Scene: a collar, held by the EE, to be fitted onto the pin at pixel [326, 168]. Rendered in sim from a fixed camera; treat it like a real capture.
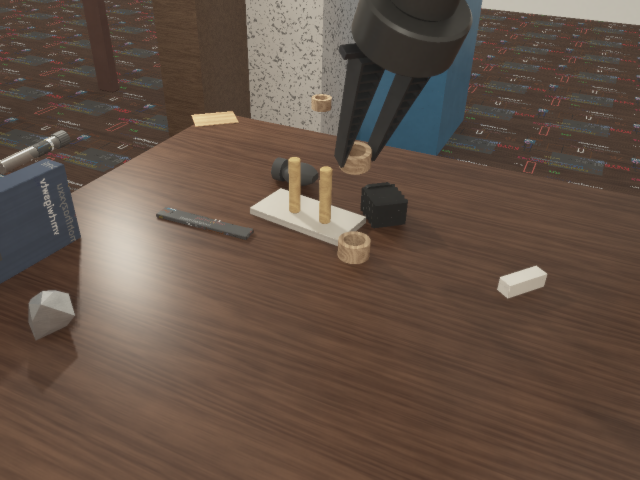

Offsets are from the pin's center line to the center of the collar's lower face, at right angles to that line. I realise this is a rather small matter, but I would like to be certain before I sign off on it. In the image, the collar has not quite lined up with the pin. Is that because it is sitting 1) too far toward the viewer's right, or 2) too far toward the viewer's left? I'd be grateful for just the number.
1

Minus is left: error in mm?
25.6 mm

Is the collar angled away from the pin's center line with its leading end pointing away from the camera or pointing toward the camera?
away

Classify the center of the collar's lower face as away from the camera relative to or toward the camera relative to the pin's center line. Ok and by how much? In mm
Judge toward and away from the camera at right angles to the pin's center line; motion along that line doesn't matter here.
3.2 mm away
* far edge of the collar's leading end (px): [355, 156]
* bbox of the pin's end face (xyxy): [321, 166, 331, 170]
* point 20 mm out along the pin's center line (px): [326, 147]
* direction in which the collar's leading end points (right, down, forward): [0.02, 0.73, 0.69]
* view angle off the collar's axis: 54°
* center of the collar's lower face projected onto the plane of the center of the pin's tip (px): [354, 168]
